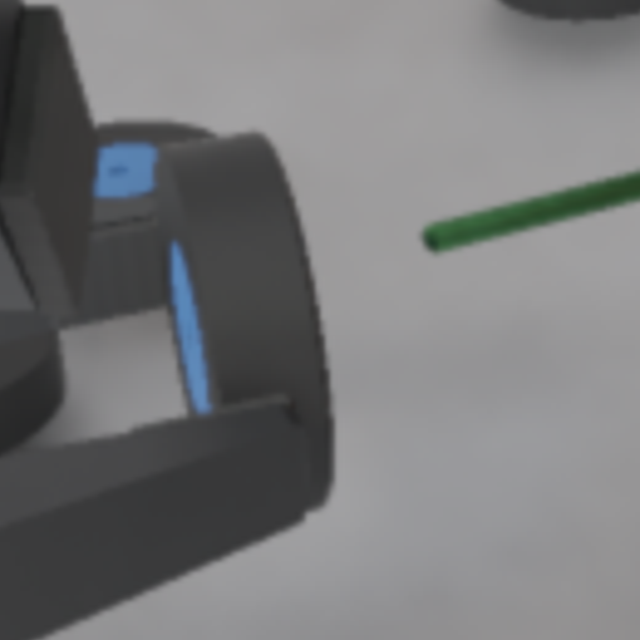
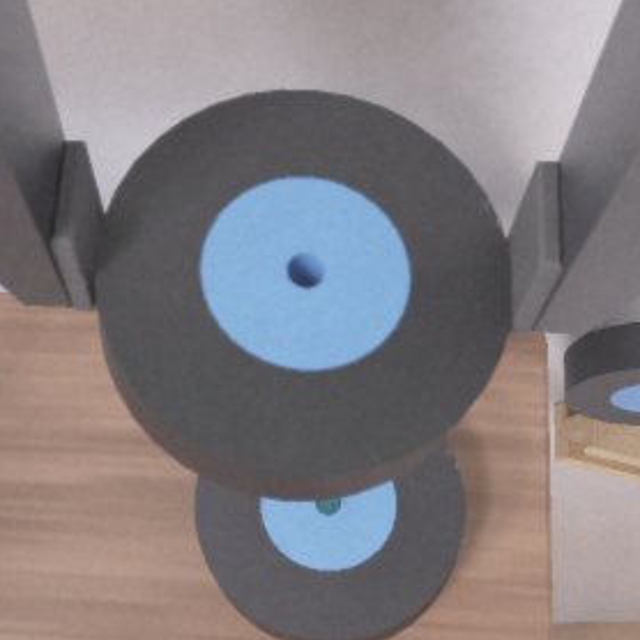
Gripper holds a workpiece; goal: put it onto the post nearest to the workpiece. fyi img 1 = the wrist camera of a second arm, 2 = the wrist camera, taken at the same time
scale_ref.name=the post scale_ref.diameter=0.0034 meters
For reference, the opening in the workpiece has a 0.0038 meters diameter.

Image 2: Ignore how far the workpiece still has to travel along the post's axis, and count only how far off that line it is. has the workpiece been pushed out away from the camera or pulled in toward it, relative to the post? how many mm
pushed out away from the camera, 4.3 mm
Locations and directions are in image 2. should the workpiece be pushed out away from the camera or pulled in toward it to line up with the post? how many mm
pulled in toward the camera, 4.3 mm
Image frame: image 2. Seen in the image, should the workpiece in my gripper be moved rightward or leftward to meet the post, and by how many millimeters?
Rightward, 1.7 mm
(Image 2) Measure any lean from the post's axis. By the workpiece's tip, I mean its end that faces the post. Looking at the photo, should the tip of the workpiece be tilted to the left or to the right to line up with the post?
To the right.
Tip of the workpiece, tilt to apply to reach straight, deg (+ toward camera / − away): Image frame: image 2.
2°
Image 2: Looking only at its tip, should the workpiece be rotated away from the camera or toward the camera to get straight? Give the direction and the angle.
Toward the camera, 2°
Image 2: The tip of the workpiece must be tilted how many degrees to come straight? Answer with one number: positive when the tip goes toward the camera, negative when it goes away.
+2°
